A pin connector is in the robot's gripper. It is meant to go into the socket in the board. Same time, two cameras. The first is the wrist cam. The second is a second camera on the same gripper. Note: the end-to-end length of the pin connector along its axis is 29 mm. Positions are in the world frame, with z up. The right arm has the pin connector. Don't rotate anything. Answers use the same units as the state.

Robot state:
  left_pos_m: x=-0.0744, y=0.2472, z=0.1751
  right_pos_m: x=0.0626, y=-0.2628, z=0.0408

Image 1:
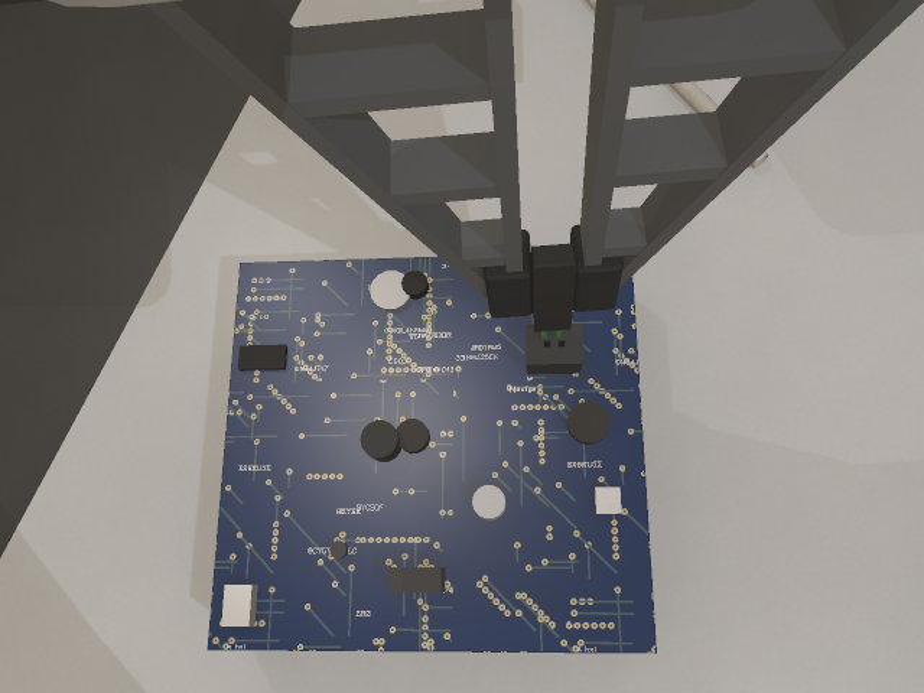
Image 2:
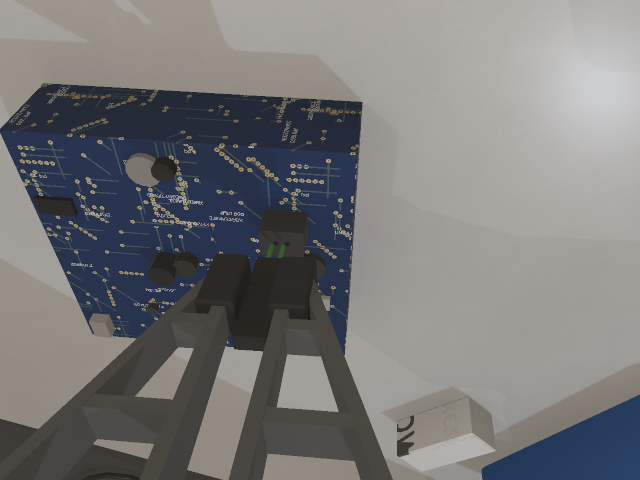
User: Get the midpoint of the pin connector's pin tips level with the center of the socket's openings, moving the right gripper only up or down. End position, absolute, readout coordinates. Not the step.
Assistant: x=0.0626, y=-0.2628, z=0.0393
